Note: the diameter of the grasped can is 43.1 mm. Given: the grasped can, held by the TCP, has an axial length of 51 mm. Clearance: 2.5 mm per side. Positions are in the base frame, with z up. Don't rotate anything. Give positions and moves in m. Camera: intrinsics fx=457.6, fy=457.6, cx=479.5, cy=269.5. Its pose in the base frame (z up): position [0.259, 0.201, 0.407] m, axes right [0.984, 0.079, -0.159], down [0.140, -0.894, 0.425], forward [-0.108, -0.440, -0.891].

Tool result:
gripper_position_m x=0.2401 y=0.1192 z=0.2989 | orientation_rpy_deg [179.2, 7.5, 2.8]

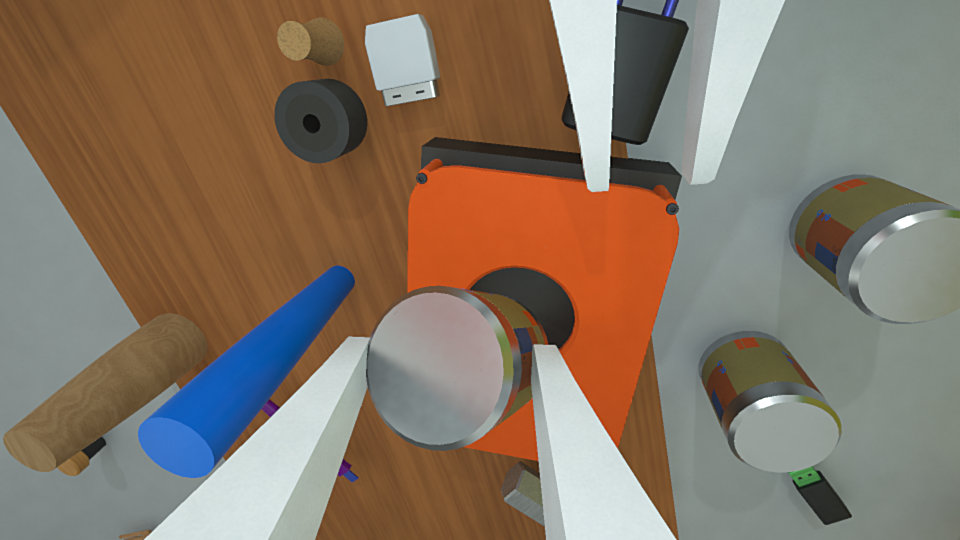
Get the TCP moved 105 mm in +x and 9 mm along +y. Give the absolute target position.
x=0.3451 y=0.1282 z=0.2989
